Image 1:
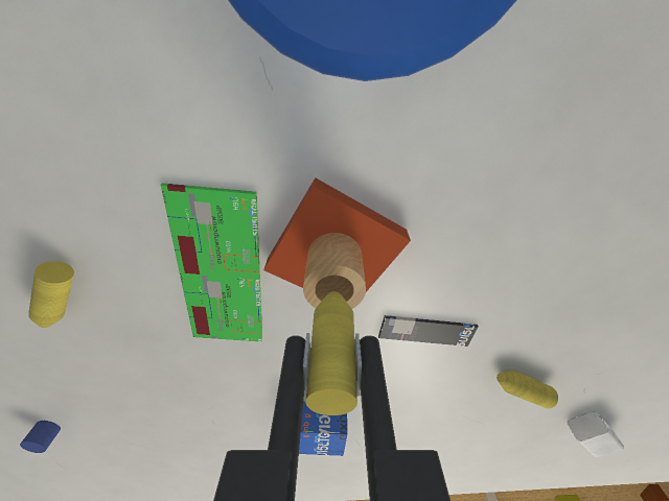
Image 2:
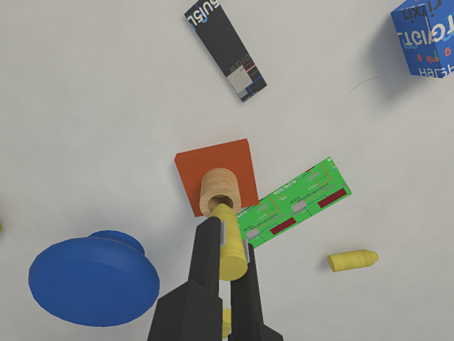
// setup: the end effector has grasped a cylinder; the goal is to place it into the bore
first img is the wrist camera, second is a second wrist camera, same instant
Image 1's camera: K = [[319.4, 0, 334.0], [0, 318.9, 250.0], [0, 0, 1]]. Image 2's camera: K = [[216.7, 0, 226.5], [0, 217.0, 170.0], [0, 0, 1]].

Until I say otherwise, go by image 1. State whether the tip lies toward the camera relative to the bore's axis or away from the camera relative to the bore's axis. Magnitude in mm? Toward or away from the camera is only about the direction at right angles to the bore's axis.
away, 1.0 mm
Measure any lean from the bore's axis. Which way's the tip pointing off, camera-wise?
Toward the camera.
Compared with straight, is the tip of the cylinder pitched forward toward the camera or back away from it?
The tip is pitched forward toward the camera.
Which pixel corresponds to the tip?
(334, 297)
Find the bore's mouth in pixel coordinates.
(334, 290)
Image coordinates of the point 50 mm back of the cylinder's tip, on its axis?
(331, 387)
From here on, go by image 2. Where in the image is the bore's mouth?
(220, 205)
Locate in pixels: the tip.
(221, 208)
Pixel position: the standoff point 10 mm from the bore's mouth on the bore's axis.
(220, 213)
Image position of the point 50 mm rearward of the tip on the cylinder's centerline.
(228, 259)
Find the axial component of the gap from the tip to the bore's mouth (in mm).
4.4 mm
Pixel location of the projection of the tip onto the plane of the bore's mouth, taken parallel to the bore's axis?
(221, 204)
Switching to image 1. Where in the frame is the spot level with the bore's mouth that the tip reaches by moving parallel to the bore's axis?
(334, 292)
